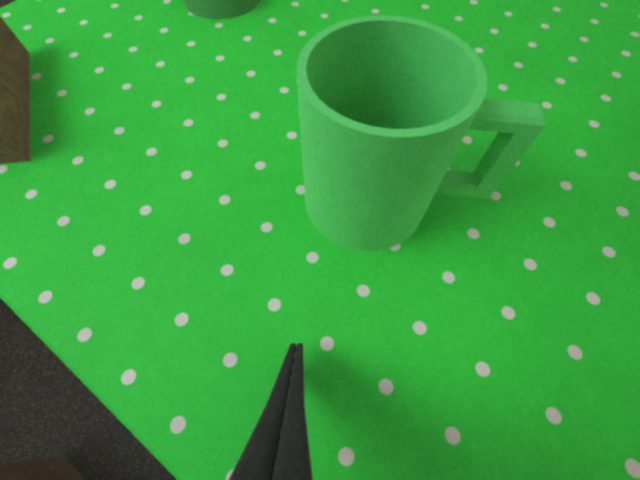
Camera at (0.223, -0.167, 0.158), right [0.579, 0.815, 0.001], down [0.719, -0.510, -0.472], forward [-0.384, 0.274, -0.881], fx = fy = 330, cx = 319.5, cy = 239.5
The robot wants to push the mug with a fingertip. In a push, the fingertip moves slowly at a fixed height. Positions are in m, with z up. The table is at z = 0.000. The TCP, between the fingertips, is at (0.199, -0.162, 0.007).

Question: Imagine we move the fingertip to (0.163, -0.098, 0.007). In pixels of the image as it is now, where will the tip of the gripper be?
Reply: (360, 227)

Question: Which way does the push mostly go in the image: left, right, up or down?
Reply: up

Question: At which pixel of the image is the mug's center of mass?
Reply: (385, 157)

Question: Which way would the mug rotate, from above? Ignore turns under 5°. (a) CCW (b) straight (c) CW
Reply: b

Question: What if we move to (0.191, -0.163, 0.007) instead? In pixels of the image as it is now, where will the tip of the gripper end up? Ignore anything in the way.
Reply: (286, 344)

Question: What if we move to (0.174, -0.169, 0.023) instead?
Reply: (248, 309)

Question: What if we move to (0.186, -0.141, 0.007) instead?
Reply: (320, 306)

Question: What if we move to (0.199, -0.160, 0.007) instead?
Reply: (301, 355)

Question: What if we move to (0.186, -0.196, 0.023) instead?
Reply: (201, 378)

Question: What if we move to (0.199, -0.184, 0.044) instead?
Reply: (233, 382)
